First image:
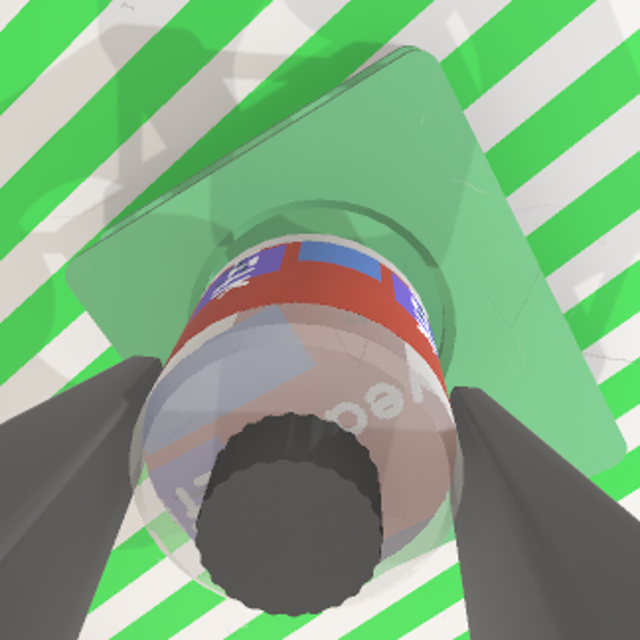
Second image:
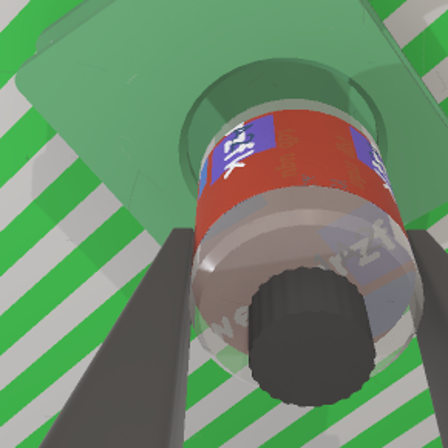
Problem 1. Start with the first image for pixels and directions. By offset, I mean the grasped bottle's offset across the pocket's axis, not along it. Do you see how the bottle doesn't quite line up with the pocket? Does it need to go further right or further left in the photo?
It needs to go further right.
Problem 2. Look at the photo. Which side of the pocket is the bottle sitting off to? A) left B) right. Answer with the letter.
A
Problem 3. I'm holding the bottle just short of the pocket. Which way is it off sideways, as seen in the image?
Left.
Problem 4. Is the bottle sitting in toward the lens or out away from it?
in
